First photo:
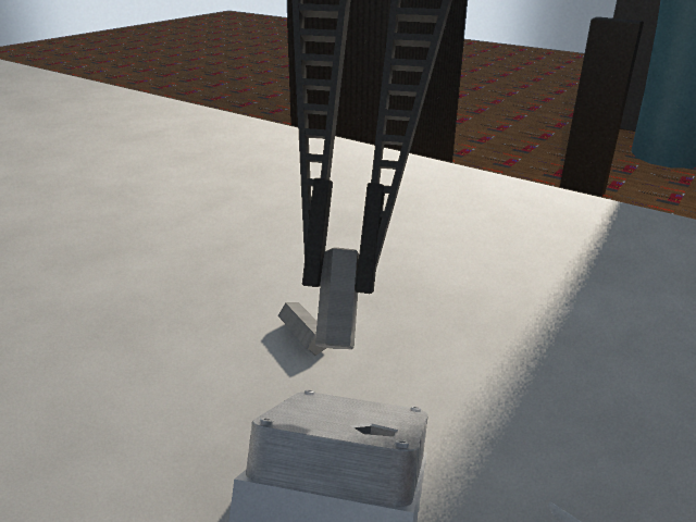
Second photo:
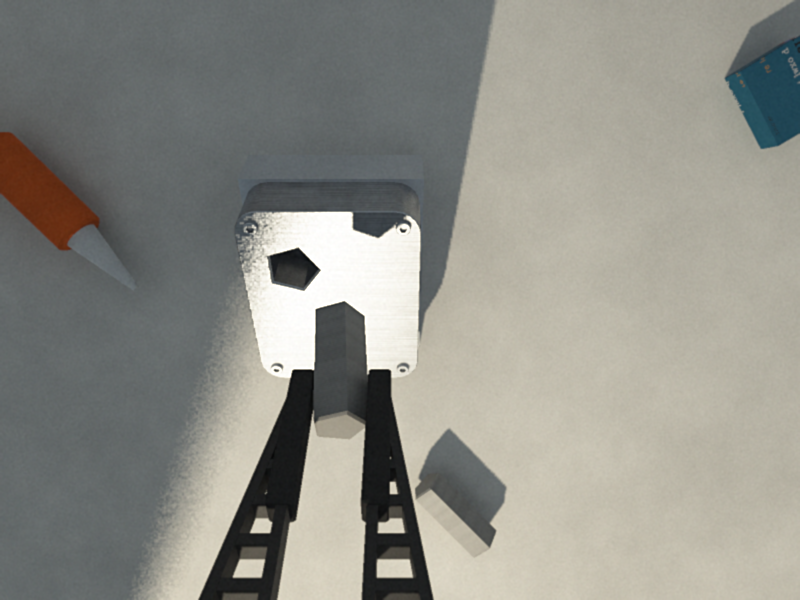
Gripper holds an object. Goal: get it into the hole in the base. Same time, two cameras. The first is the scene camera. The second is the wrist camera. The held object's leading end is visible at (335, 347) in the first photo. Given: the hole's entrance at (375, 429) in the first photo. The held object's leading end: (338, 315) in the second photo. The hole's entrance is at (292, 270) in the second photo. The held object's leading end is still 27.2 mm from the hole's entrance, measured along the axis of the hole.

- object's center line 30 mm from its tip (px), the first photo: (341, 264)
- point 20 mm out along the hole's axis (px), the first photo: (382, 373)
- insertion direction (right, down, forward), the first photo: [-0.12, 0.99, -0.02]
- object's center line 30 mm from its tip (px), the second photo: (339, 410)
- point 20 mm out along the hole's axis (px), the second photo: (283, 310)
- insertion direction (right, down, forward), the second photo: [0.00, -0.63, 0.77]
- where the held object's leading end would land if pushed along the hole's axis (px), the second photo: (345, 259)
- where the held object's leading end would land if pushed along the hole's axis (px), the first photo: (326, 424)

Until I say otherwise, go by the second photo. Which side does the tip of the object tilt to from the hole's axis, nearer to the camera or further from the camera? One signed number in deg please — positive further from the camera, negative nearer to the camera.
-10

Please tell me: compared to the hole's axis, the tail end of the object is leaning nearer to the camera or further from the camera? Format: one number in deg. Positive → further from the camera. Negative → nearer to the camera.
10

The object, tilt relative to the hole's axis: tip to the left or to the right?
left

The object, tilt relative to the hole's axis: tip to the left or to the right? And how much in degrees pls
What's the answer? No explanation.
left, 7°

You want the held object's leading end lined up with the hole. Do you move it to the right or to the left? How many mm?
left, 15.6 mm

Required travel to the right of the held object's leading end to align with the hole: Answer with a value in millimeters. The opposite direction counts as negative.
-15.6

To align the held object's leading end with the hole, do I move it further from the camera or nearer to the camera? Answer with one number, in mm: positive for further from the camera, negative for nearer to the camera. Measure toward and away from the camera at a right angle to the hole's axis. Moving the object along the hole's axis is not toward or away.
8.0

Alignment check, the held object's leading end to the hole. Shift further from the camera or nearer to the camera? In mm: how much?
further, 8.0 mm

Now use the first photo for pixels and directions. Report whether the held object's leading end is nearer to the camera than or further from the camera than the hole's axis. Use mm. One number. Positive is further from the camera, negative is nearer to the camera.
-1.7

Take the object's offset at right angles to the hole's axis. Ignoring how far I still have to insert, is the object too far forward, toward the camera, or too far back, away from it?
It's too far forward.
